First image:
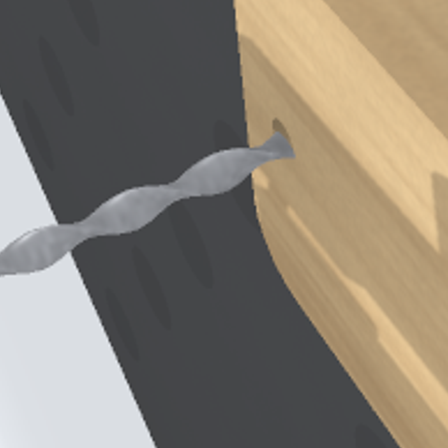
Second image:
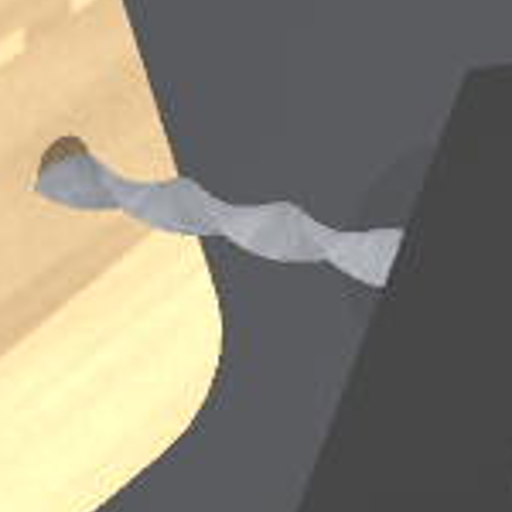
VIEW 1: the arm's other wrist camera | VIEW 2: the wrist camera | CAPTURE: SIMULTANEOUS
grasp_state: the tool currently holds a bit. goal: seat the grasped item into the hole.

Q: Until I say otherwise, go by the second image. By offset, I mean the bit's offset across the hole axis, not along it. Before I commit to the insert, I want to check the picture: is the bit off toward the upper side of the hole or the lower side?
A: It's off toward the lower side in the picture.
